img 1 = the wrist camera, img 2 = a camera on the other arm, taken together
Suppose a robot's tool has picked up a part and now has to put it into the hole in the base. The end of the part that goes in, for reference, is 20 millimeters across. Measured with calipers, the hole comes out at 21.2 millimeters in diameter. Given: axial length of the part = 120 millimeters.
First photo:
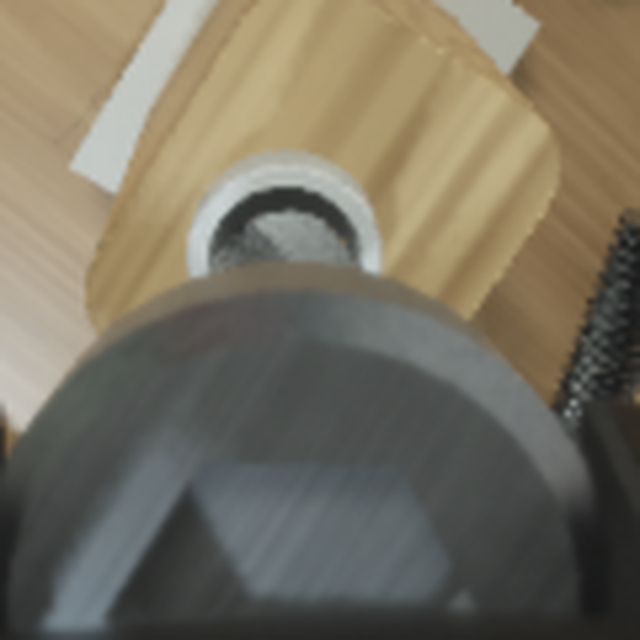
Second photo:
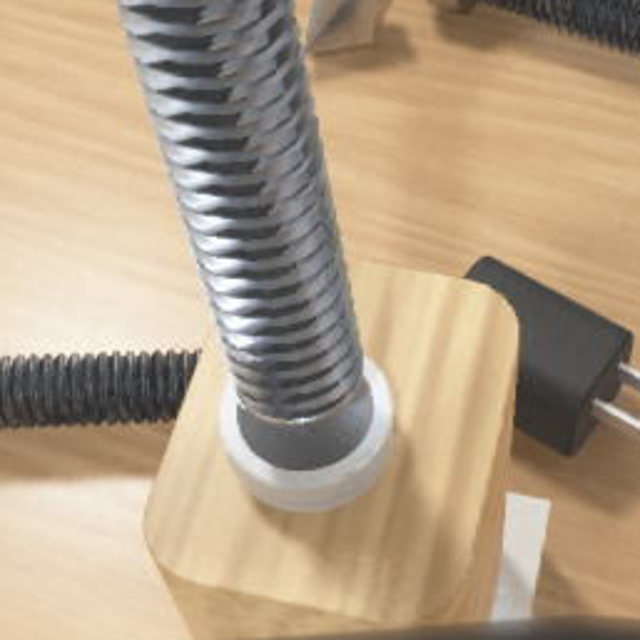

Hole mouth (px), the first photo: (285, 261)
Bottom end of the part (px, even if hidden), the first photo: (286, 285)
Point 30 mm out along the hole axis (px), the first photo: (288, 342)
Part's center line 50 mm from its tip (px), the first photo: (288, 355)
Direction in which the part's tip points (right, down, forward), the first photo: [0.01, -0.16, 0.99]
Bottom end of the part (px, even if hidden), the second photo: (300, 377)
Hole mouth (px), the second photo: (305, 409)
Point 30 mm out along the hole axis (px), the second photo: (284, 302)
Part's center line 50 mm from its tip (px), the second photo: (231, 105)
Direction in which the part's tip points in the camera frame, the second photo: [0.08, 0.67, 0.74]
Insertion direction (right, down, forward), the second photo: [0.00, 0.53, 0.85]
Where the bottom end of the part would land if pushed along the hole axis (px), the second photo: (306, 409)
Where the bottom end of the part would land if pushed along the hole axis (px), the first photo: (285, 261)

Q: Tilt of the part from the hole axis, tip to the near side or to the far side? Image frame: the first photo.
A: Far side

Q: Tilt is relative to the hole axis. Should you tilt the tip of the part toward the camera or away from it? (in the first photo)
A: toward

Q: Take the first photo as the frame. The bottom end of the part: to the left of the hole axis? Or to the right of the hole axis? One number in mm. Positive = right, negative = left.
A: 0.1

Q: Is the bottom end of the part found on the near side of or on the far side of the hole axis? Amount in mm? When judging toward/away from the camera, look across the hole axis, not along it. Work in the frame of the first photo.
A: Far side, 0.1 mm

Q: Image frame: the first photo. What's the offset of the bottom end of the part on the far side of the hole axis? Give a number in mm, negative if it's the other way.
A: 0.1

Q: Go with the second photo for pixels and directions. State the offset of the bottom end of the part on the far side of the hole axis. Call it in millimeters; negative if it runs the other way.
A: 0.0
